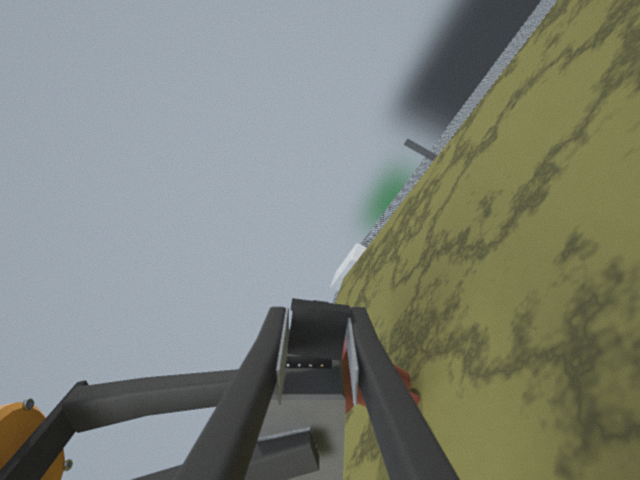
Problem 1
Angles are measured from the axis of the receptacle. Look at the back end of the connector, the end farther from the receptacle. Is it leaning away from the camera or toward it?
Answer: Away

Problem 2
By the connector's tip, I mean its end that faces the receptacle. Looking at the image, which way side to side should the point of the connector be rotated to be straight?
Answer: Right

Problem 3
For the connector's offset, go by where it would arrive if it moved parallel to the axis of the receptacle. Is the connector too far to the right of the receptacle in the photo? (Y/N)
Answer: Y
